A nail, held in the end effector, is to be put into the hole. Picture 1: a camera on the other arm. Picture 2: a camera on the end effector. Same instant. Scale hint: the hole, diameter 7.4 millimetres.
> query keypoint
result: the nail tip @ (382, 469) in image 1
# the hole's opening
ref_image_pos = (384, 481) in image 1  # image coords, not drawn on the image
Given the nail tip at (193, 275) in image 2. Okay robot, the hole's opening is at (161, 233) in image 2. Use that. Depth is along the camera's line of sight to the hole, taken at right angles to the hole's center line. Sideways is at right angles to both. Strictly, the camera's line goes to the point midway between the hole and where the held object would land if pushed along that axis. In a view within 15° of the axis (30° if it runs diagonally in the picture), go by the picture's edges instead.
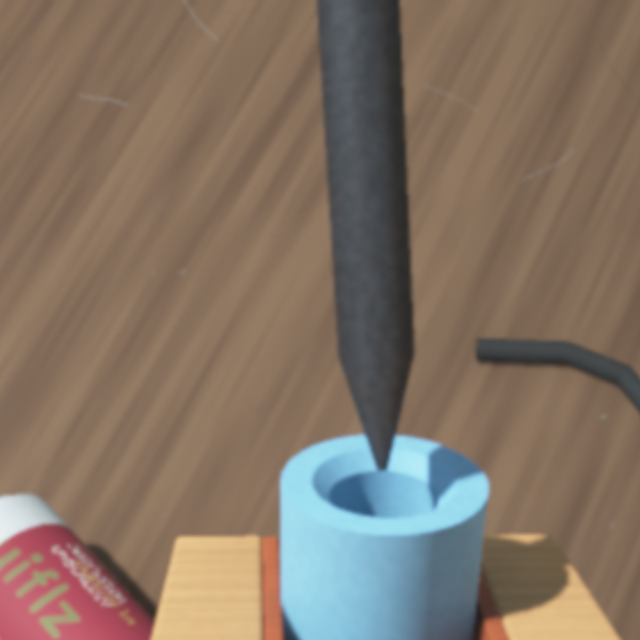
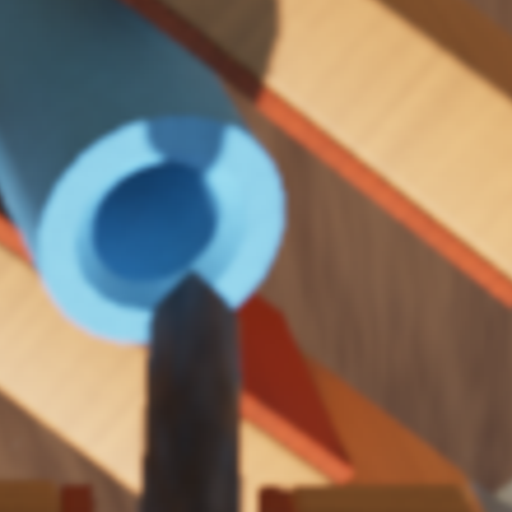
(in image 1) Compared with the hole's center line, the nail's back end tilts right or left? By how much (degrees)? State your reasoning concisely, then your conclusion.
Tip at (382, 469)
20 mm back along its center line: (365, 135)
If it were straight, that would be at (400, 145)
The difference has a component of 37.3 px left
At about 17.44 px/mm, that's 37.3 / 17.44 = 2.1 mm
Its back end leans asin(2.1 / 20) = 6° that way, so its tip points right
So: 6° left
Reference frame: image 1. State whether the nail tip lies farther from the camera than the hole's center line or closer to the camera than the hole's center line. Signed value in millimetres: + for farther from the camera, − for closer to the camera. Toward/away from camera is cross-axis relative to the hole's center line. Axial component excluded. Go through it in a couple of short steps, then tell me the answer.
Image 1: tip at (382, 469), hole at (384, 481)
Image 2: tip at (193, 275), hole at (161, 233)
Let g be the gap along the axis, d the offset away from image 1's camera, and s the offset to the right in image 1
s ≈ -0.2 mm
In image 1 it looks 0.8 mm out along the axis: 0.88 g + 0.47 d = 0.8
In image 2 it looks 2.9 mm out along the axis: 0.56 g - 0.79 d - 0.24 s = 2.9
Solving: g = 2.1 mm, d = -2.2 mm
So: -2.2
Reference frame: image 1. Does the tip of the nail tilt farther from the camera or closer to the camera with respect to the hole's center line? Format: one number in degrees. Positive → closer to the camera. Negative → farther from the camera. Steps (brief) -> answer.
If it were straight, the nail would be seen about 62° from end-on
It's seen about 80° from end-on
Its back end leans 80 - 62 = 18° farther from the camera, so its tip points closer to the camera
So: 18
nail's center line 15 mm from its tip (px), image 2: (192, 392)
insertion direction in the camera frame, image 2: [-0.22, -0.66, 0.72]
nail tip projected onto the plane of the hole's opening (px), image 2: (183, 256)
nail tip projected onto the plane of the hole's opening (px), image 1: (381, 497)
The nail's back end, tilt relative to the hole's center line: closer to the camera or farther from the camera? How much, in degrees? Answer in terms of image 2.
16° closer
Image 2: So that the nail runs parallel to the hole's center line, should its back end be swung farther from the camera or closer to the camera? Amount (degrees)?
16° farther
